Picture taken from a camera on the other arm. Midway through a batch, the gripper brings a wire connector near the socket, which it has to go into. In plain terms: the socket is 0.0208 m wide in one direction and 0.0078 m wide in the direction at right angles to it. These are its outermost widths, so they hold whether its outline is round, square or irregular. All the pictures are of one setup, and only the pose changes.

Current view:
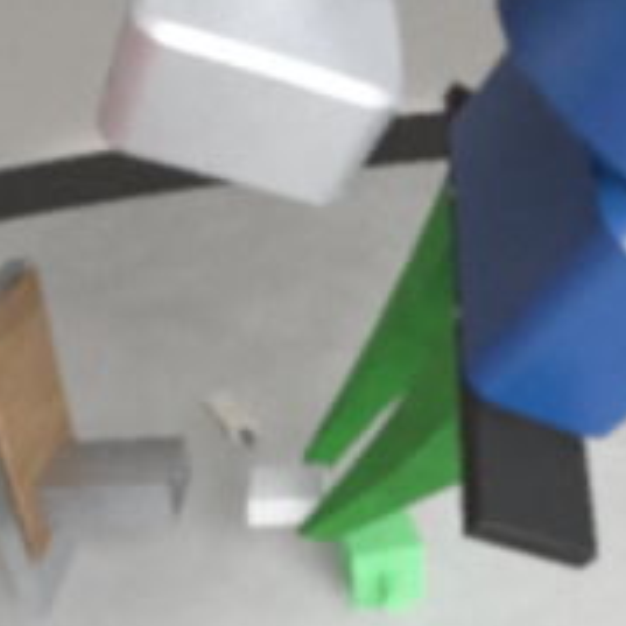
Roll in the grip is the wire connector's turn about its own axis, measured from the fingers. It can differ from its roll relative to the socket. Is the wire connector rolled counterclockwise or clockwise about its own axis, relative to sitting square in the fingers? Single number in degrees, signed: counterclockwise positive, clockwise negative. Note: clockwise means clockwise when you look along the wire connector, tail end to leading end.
-30

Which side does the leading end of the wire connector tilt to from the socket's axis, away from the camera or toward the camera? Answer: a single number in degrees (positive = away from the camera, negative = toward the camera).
-3

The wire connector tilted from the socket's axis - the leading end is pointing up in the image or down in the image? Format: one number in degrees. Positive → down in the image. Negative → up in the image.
2
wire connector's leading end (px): [250, 496]
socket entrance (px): [180, 479]
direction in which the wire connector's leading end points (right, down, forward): [-1.00, 0.06, 0.02]

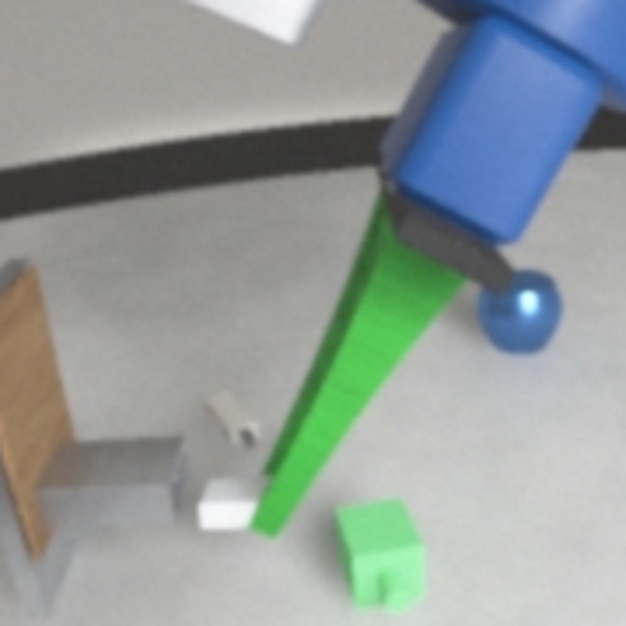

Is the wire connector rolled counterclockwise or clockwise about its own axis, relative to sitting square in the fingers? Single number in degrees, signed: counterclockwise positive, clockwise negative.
-4

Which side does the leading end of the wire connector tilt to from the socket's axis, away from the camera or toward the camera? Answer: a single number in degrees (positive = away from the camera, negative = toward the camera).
-2

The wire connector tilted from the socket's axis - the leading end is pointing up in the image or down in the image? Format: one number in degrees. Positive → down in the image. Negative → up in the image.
1
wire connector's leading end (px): [205, 503]
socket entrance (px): [180, 479]
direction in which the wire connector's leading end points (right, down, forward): [-1.00, 0.05, 0.04]

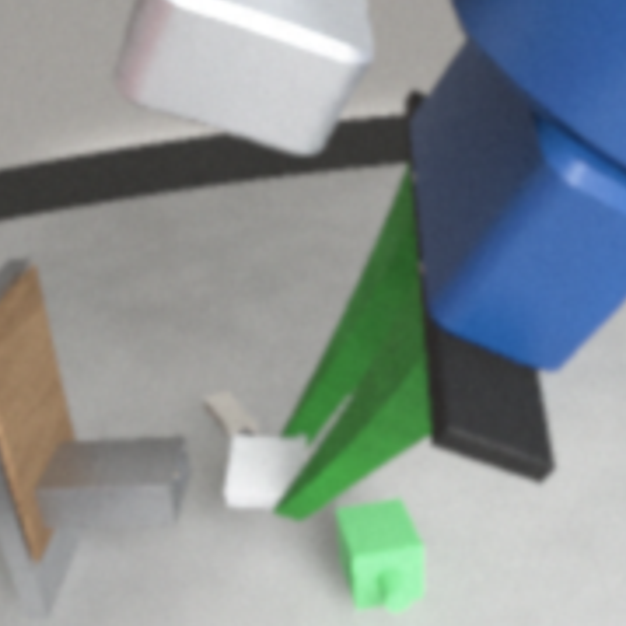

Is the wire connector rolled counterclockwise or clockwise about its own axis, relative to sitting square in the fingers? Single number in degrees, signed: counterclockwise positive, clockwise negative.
3

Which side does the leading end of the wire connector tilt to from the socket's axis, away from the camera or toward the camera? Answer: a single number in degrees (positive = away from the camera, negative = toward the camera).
-3

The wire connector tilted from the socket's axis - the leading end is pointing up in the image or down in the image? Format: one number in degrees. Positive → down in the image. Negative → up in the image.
-5
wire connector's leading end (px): [230, 470]
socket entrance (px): [180, 479]
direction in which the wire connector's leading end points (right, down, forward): [-1.00, -0.06, 0.02]

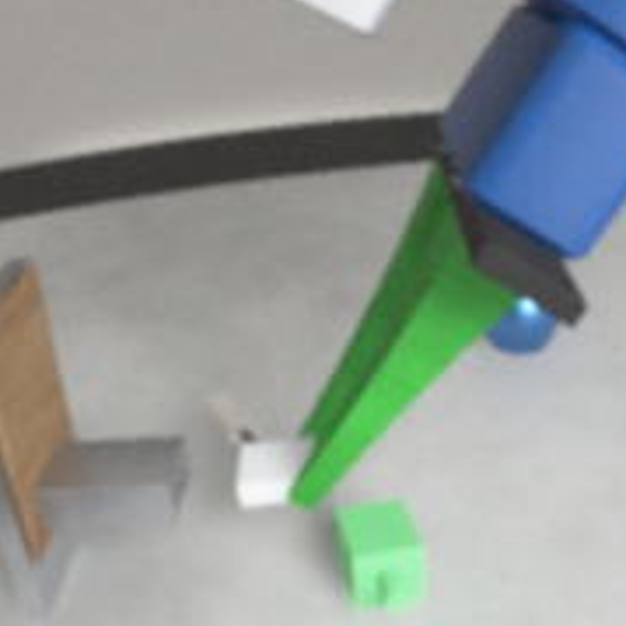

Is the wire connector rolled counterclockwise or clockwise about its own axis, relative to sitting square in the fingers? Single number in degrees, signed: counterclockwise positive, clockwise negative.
4

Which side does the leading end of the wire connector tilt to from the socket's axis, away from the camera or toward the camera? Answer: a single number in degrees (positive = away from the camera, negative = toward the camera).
-2

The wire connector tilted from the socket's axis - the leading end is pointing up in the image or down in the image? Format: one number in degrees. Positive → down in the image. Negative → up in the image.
4
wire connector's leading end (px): [241, 475]
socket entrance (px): [180, 479]
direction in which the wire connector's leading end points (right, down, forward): [-0.99, 0.10, 0.04]

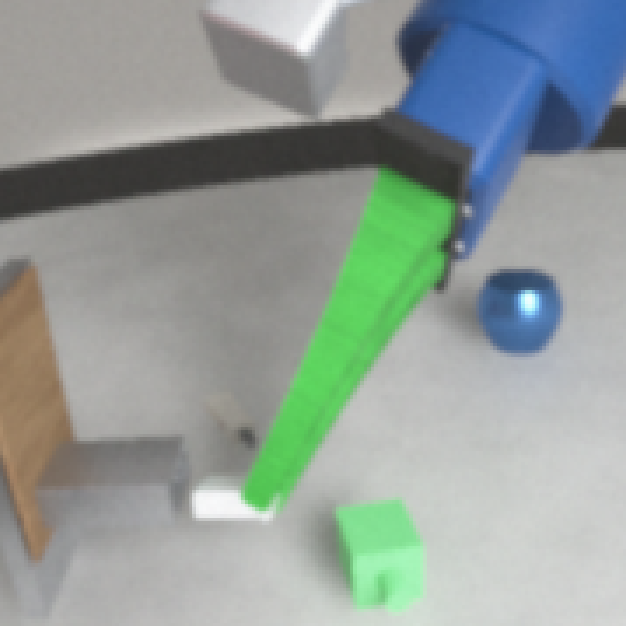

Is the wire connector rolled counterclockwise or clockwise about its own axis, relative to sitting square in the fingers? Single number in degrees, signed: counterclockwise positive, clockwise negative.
17

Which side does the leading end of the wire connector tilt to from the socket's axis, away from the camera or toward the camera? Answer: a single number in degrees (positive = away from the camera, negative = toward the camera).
0

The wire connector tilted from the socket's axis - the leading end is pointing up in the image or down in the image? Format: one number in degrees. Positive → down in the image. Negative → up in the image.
-1
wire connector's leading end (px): [201, 495]
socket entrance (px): [180, 479]
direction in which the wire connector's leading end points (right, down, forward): [-1.00, 0.01, 0.08]
